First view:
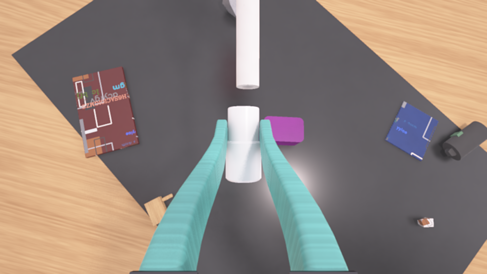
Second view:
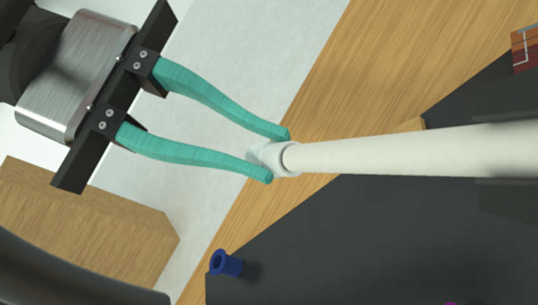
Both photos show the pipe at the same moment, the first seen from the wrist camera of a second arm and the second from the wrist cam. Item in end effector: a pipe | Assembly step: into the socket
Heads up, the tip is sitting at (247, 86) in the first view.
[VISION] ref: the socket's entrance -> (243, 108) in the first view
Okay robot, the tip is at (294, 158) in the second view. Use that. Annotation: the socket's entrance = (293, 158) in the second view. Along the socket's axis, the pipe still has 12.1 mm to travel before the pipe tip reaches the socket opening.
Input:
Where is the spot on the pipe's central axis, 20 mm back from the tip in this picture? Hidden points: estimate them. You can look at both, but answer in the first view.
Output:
(247, 53)
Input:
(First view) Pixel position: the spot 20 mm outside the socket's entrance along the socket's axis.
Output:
(243, 75)
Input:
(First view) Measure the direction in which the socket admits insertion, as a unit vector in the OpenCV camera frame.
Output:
[0.00, 1.00, 0.01]
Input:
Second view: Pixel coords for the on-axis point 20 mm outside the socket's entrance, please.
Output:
(313, 158)
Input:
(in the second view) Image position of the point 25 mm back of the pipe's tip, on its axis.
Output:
(322, 157)
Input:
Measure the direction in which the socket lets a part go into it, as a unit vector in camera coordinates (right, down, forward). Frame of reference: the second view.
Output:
[-0.42, 0.03, 0.91]
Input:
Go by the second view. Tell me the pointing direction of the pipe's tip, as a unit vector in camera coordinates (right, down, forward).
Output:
[-0.42, 0.03, 0.91]
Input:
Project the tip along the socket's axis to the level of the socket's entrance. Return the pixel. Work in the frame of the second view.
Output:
(283, 158)
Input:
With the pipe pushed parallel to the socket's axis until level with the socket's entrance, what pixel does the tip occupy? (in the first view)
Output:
(247, 107)
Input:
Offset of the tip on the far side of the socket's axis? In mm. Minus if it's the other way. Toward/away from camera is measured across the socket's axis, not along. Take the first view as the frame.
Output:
-5
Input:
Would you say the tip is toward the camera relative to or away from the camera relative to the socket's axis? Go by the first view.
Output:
toward
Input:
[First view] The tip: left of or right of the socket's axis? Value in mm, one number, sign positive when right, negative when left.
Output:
+3
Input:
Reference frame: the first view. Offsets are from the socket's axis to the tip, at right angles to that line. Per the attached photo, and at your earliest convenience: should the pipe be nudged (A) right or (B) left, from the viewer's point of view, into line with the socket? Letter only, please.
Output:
B
